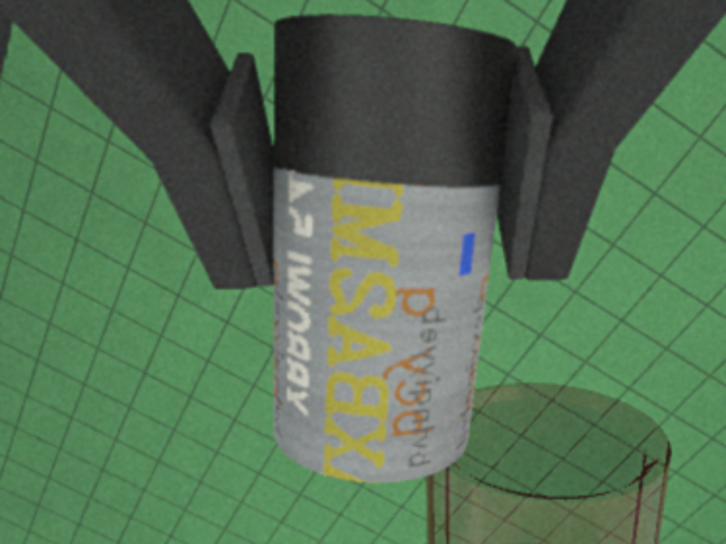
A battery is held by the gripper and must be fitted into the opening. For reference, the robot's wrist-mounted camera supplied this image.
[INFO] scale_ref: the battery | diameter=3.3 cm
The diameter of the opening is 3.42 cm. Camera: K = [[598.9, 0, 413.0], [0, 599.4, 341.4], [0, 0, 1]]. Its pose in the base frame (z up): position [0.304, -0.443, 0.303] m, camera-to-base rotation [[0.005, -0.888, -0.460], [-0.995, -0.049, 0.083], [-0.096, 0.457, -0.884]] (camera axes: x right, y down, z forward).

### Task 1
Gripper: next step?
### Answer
Swing the battery's tail end 6° left, pivoting on its tip. Shift the battery 29.6 mm right and 3.2 mm to the far side. Then guide it straight in.
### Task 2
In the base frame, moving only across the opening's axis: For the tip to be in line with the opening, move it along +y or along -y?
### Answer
-y
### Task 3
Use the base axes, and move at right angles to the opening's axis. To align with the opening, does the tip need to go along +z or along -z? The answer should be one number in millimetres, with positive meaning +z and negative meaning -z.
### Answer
-4.0
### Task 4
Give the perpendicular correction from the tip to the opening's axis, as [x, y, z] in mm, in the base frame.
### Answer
[0.7, -29.5, -4.0]
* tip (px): (371, 429)
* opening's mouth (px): (543, 431)
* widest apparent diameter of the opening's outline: 203 px
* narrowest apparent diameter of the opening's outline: 96 px
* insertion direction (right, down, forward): [0.02, 0.94, 0.35]
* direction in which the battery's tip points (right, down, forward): [-0.08, 0.94, 0.34]
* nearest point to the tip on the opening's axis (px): (543, 423)
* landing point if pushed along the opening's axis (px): (372, 438)
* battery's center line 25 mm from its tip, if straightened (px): (364, 288)
